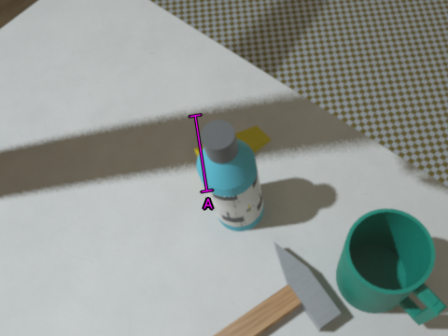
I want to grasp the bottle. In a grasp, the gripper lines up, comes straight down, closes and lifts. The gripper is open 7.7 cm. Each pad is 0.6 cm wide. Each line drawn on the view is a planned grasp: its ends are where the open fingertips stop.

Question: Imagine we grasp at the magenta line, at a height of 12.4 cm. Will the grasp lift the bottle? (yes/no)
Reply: no
